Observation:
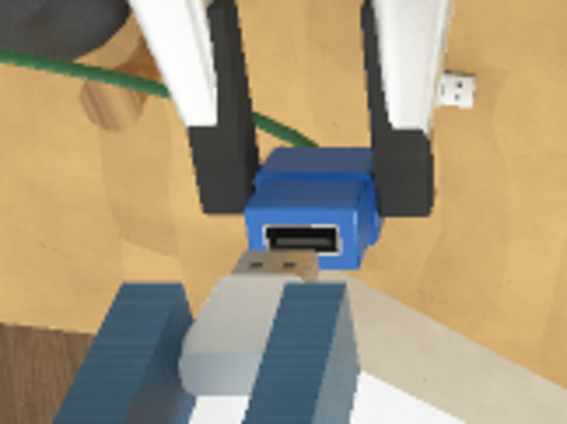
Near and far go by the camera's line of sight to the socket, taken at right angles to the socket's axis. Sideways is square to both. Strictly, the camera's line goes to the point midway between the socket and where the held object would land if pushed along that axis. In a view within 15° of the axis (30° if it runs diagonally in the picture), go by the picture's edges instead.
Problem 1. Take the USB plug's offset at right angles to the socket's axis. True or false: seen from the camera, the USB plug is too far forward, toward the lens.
True
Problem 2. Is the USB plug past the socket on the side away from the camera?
No
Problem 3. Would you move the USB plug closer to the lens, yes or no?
No
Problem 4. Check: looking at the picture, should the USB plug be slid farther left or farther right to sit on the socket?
Farther right
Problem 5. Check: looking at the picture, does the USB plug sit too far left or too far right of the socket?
Too far left
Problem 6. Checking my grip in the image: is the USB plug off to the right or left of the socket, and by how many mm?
Left, 1.4 mm
